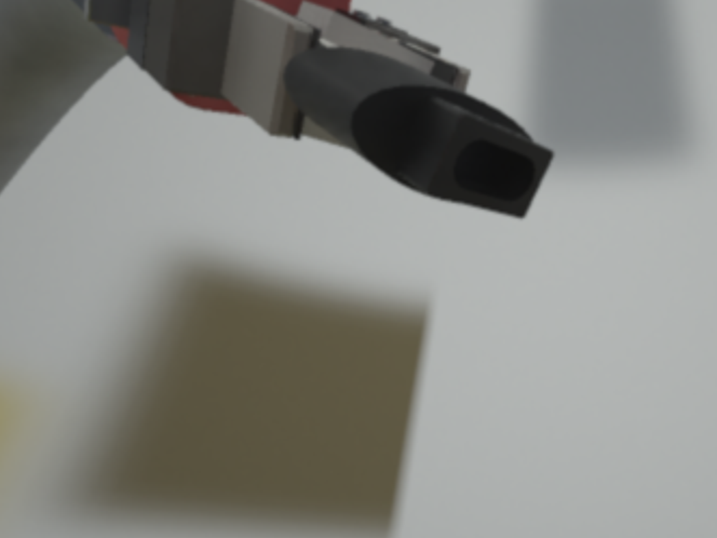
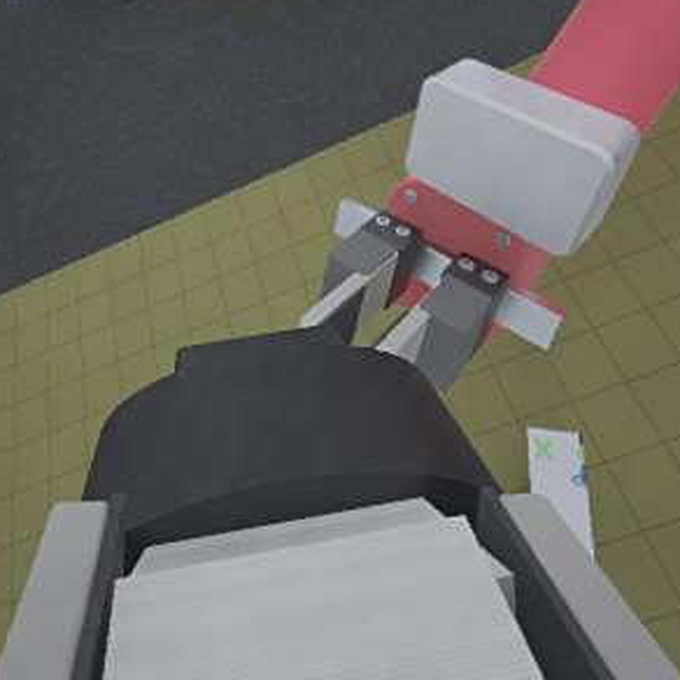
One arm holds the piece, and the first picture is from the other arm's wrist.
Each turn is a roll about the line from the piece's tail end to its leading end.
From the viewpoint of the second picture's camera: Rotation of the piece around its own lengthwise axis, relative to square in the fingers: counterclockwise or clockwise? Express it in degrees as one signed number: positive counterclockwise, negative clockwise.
10
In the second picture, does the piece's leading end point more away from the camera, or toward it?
away
